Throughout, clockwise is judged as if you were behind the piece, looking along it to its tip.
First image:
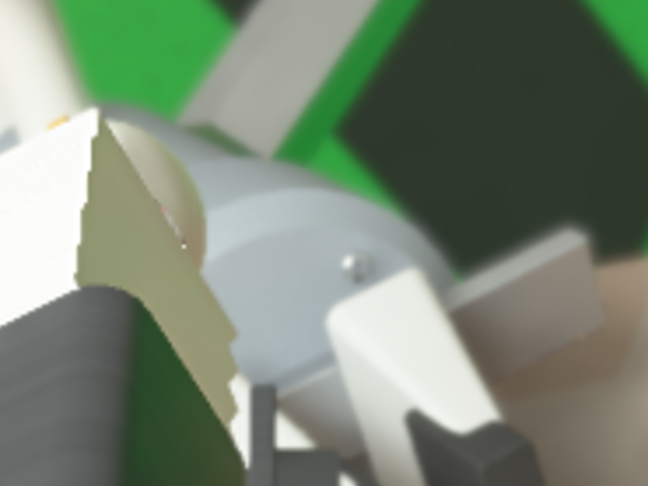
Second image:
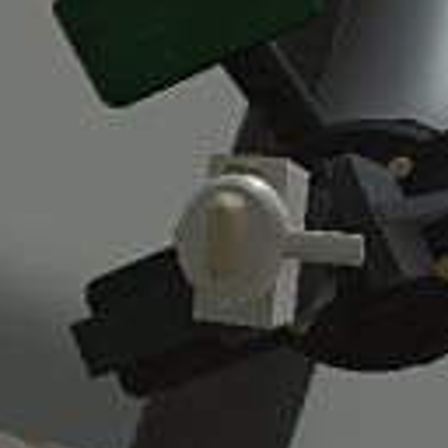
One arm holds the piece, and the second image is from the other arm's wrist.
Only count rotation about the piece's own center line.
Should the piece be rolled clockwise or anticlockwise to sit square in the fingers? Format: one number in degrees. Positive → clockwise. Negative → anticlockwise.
29
